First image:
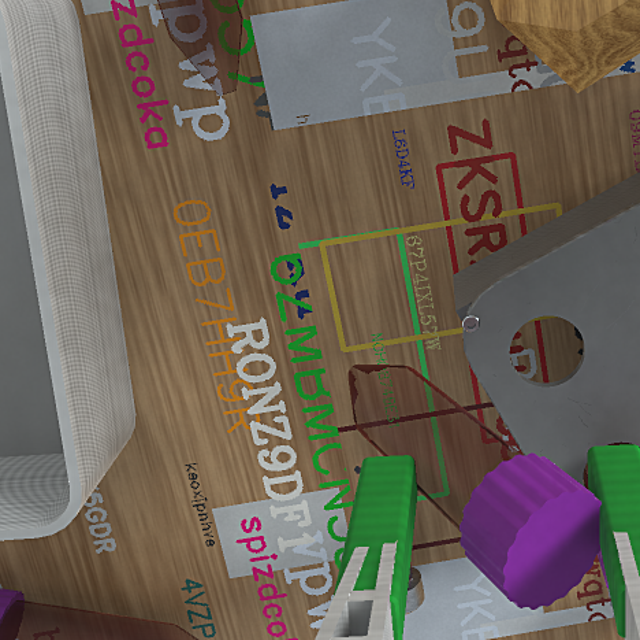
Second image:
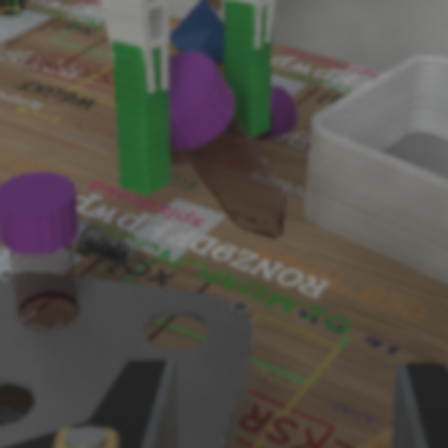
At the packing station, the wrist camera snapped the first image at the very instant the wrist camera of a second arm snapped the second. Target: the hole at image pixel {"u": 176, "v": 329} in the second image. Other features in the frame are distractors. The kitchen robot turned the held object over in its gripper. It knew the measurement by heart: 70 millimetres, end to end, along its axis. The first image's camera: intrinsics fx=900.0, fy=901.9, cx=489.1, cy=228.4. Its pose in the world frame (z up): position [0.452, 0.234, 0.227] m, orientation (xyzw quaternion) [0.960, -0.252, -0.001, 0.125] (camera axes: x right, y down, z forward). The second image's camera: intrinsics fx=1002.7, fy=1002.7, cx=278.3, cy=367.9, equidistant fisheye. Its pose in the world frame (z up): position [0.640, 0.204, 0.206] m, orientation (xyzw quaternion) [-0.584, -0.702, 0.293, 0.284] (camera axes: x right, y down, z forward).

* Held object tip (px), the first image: (356, 373)
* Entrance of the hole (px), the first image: (547, 351)
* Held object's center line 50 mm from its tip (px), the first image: (485, 487)
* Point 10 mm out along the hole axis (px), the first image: (553, 368)
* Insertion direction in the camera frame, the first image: [-0.06, -0.24, 0.97]
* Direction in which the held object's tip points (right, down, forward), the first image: [-0.57, -0.28, 0.77]
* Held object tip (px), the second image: (276, 233)
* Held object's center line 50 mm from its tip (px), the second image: (208, 132)
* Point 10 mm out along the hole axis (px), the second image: (176, 300)
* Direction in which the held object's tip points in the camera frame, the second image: [0.35, 0.41, 0.85]
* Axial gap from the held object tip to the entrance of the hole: 9 mm
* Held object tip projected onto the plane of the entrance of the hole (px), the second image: (274, 259)
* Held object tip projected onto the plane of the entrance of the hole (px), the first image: (359, 356)
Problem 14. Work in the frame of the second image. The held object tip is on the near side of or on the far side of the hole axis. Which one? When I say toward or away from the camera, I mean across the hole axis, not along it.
Far side
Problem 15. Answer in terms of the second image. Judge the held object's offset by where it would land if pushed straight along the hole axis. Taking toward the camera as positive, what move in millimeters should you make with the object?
34 mm
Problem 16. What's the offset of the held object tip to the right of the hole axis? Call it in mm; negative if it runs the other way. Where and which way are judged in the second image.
27
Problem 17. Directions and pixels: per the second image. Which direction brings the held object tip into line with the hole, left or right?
Left
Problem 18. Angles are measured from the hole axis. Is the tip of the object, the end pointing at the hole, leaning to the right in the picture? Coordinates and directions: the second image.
Yes
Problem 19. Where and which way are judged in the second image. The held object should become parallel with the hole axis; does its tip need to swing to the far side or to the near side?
Near side
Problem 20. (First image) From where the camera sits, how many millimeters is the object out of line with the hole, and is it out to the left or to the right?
43 mm, to the left
